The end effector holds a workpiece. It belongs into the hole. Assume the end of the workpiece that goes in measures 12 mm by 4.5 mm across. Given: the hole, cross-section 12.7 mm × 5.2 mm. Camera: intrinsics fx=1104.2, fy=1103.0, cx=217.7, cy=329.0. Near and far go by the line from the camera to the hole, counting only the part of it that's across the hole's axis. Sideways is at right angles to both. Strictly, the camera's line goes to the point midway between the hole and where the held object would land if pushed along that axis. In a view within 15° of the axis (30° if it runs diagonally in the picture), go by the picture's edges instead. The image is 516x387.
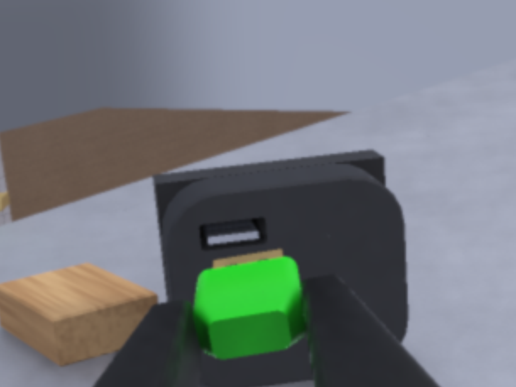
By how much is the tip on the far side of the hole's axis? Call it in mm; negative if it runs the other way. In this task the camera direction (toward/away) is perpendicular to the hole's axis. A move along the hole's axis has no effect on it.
+1.0

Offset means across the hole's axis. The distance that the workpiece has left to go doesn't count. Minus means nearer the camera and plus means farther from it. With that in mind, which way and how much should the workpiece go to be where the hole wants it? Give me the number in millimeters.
-1.0 mm

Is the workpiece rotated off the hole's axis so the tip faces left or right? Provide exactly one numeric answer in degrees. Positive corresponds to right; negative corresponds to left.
+8

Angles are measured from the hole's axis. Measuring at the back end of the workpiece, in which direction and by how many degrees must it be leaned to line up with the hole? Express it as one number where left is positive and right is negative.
-8°

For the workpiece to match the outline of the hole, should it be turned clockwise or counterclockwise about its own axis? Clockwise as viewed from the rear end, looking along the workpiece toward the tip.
Clockwise
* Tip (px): (249, 266)
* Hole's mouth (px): (233, 234)
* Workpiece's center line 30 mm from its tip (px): (249, 324)
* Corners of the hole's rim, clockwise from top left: (198, 224), (265, 216), (267, 243), (201, 251)
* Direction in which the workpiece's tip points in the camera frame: [0.03, -0.34, 0.94]
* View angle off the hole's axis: 16 deg
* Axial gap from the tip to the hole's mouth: 19.7 mm
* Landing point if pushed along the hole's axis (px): (234, 239)
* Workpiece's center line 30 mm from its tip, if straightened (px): (279, 320)
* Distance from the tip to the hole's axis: 1.0 mm
